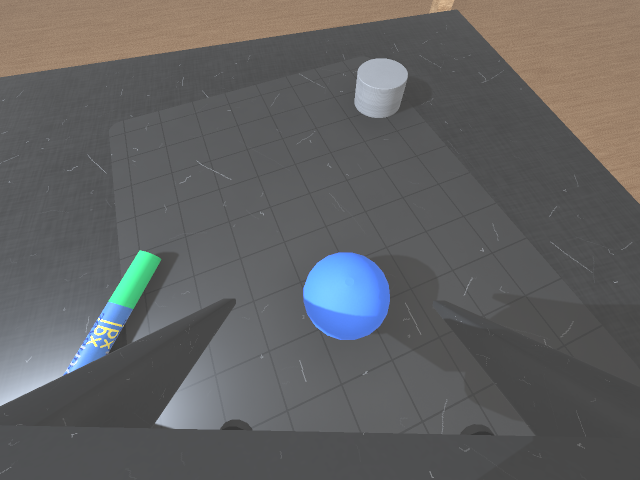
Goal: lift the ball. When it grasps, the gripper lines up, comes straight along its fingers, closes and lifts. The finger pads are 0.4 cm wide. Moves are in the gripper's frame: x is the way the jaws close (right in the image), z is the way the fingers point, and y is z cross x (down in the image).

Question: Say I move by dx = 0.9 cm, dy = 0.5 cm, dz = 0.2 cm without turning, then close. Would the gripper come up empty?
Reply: Yes.

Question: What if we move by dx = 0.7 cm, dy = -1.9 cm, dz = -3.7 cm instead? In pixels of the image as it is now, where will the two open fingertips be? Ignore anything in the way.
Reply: [217, 289] and [494, 292]

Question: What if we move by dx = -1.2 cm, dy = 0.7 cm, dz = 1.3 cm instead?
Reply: [223, 304] and [402, 306]

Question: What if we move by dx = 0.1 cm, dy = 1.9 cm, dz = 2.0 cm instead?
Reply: [249, 319] and [419, 321]

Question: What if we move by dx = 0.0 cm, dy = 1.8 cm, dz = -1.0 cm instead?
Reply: [230, 342] and [437, 345]

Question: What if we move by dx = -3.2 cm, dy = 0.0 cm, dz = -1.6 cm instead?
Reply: [156, 313] and [376, 316]

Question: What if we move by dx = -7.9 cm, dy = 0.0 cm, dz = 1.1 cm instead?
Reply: [105, 292] and [284, 294]
